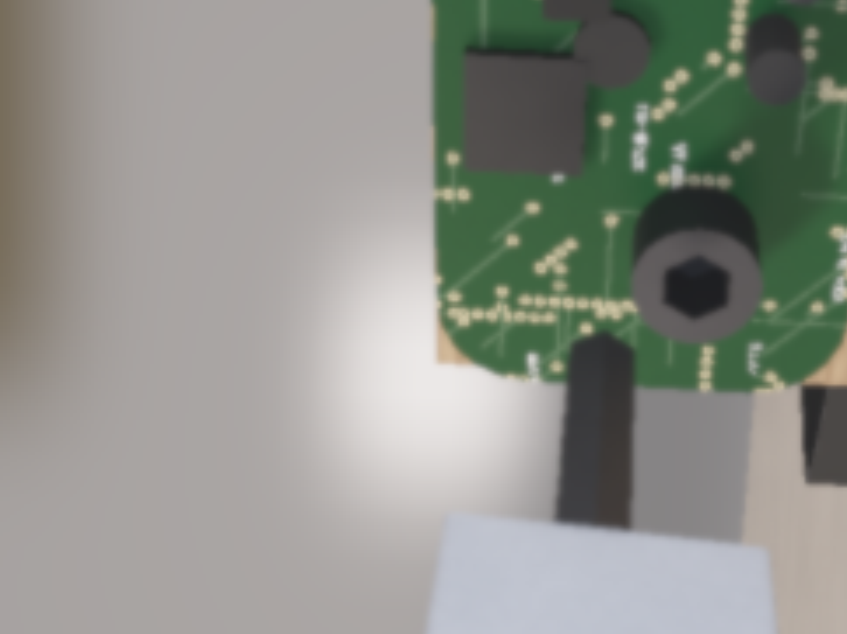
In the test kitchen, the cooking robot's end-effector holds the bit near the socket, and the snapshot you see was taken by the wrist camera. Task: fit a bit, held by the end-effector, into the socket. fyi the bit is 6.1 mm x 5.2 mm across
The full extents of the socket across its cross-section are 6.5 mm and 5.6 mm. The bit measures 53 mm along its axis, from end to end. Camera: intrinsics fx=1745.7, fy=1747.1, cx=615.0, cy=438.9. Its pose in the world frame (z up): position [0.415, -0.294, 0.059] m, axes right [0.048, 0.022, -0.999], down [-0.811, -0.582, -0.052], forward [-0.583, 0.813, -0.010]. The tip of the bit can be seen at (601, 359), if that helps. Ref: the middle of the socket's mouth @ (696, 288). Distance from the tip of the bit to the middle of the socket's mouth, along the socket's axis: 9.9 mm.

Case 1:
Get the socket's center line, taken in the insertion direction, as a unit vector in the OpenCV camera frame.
[0.02, -0.58, 0.81]
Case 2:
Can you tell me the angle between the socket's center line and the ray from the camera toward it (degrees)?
30.7°
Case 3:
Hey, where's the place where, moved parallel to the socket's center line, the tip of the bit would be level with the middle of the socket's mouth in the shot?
(604, 296)
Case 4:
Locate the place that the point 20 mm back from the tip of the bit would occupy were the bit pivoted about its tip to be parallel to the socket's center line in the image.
(592, 513)
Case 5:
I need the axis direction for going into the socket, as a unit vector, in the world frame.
[0.00, 1.00, 0.00]
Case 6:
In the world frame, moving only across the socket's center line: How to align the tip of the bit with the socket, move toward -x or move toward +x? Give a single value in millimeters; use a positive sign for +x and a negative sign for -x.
1.3
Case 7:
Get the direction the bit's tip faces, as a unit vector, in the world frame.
[-0.04, 1.00, 0.00]
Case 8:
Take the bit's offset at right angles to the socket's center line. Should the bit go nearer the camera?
Yes
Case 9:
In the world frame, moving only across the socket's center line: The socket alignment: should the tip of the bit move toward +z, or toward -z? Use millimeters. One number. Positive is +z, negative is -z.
-7.7
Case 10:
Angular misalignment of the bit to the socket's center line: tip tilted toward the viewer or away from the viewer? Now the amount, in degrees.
Away, 2.2°
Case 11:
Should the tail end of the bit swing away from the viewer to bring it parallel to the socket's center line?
Yes
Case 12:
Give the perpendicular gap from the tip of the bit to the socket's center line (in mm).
7.8 mm
